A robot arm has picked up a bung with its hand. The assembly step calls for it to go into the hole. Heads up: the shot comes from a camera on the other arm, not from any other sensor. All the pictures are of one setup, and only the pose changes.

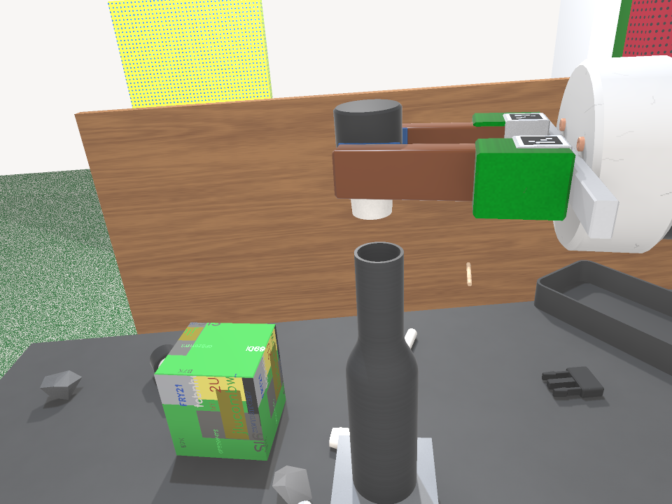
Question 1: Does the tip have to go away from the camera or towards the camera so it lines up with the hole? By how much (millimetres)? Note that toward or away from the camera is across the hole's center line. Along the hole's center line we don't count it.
away, 1.4 mm
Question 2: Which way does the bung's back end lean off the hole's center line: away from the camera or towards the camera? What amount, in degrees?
towards, 2 deg
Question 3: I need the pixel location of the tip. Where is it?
(372, 211)
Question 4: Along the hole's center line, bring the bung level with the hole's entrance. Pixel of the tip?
(373, 253)
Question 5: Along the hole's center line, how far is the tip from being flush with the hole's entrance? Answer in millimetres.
20.6 mm

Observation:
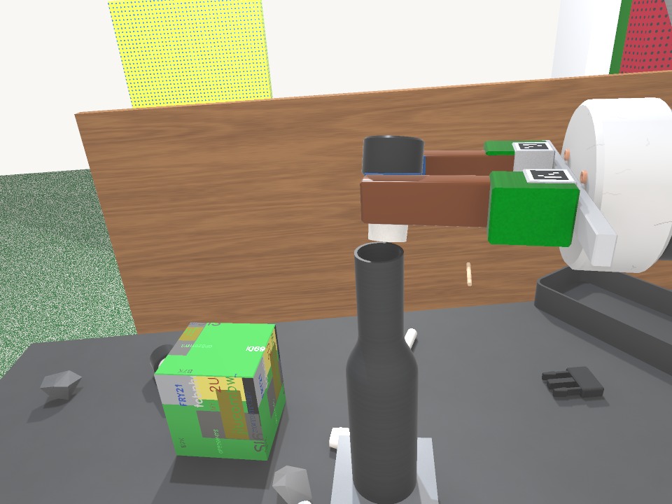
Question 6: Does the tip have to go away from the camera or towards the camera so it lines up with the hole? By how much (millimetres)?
towards, 2.8 mm
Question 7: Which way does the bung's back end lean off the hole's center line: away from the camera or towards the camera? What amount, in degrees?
away, 18 deg
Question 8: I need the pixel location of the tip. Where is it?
(387, 240)
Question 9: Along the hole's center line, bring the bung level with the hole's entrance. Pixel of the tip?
(387, 249)
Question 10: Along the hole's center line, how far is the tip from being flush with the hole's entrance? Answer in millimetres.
4.8 mm

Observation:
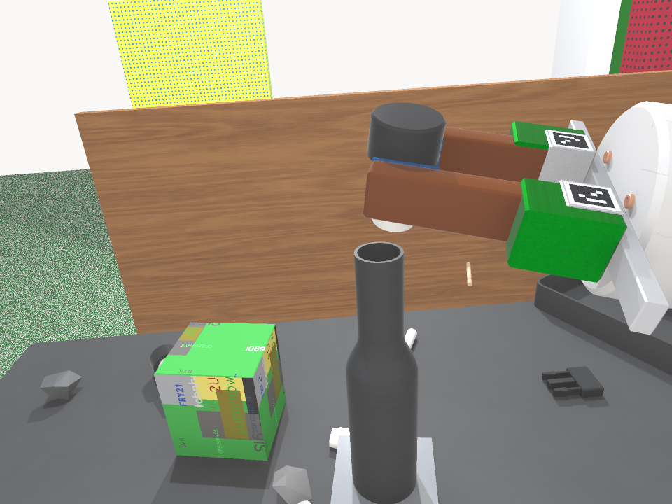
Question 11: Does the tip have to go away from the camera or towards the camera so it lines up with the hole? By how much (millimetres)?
away, 11.5 mm
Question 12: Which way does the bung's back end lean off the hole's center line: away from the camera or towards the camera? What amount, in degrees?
towards, 12 deg
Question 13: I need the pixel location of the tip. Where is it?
(392, 220)
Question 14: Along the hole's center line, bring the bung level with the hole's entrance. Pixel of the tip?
(393, 262)
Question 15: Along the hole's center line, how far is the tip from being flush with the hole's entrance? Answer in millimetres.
20.4 mm

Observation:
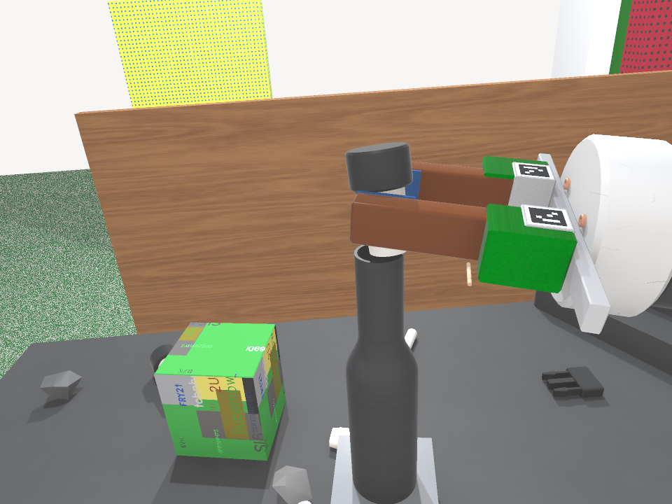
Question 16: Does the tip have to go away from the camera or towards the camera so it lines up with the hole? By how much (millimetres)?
away, 5.4 mm
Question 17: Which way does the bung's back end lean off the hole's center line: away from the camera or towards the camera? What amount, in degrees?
away, 8 deg
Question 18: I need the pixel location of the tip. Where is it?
(388, 250)
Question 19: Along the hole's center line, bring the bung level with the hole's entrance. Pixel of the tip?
(389, 256)
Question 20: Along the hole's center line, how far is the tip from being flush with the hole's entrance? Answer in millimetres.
3.3 mm

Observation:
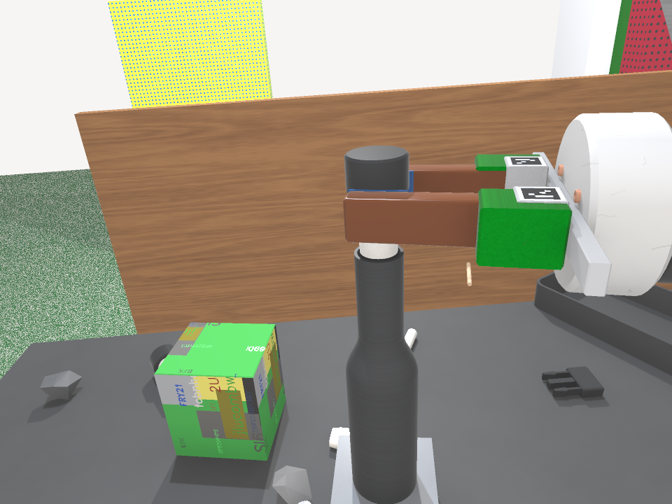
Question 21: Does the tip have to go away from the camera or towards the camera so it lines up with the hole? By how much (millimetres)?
0.0 mm
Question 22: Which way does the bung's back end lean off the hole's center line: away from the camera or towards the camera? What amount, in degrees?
0 deg
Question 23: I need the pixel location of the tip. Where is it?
(378, 250)
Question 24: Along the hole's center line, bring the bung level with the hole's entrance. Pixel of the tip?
(378, 251)
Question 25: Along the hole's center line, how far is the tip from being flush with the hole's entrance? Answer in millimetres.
0.6 mm

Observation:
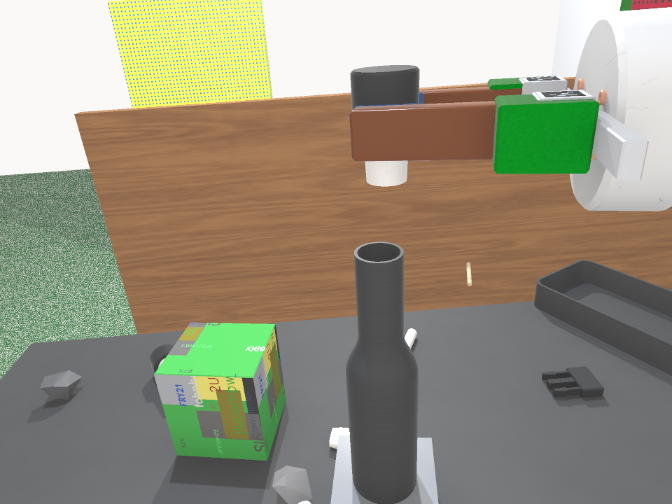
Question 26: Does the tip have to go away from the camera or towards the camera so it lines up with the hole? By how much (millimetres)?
towards, 2.9 mm
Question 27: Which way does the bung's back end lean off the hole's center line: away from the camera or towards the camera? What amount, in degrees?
towards, 1 deg
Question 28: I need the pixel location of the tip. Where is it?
(386, 180)
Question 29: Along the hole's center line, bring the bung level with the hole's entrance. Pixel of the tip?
(387, 249)
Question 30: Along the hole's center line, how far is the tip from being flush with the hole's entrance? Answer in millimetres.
33.7 mm

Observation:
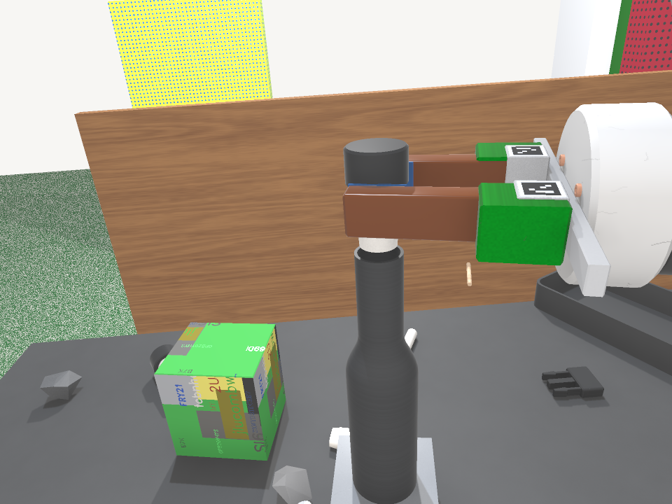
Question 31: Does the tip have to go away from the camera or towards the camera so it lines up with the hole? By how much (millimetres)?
0.0 mm
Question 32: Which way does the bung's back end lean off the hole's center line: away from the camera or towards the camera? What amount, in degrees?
0 deg
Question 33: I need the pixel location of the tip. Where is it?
(378, 244)
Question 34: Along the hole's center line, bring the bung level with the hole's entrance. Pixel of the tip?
(378, 251)
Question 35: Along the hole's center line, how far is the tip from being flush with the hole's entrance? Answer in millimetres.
4.0 mm

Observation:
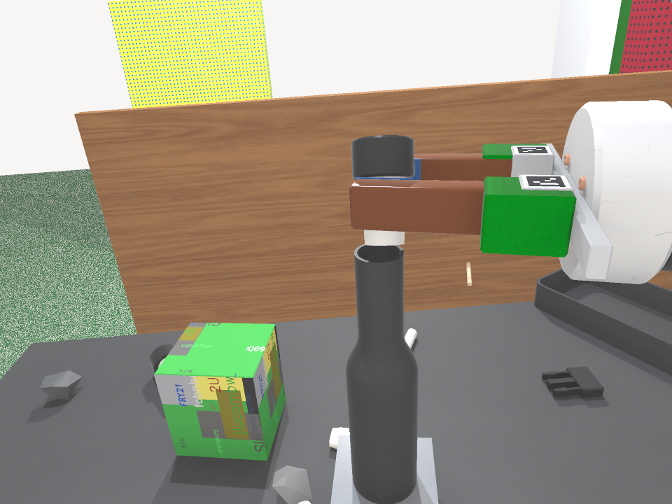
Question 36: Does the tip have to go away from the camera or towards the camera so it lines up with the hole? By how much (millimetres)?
away, 5.6 mm
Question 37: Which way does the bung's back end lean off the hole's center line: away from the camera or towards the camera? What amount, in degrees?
away, 21 deg
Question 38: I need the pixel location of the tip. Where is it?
(384, 244)
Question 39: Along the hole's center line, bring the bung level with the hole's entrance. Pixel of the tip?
(384, 257)
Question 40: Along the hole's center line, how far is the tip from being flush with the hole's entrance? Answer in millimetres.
6.5 mm
